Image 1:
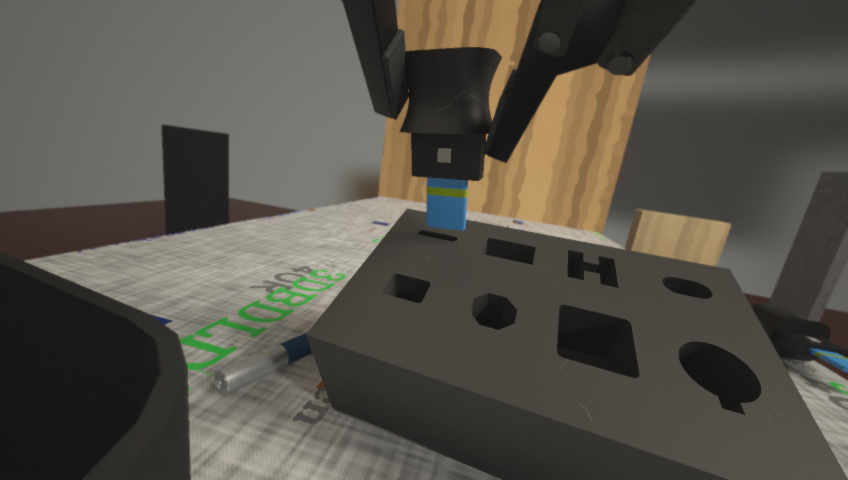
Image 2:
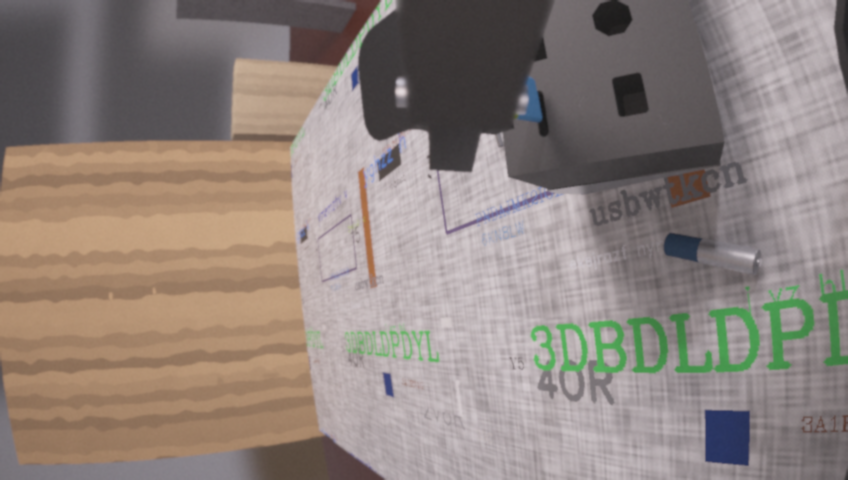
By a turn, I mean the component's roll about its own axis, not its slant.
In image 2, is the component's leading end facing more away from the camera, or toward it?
away
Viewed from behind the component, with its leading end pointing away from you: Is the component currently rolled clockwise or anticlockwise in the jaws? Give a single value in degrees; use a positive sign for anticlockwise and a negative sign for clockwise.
-5
